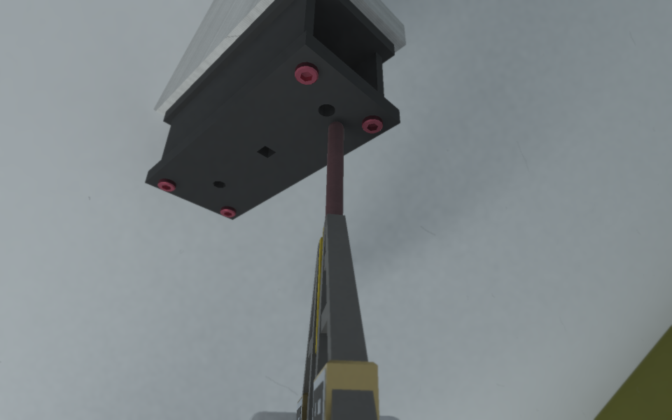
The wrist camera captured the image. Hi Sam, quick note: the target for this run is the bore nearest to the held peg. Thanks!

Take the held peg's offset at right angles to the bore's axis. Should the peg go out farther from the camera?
No
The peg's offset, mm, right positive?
2.7 mm
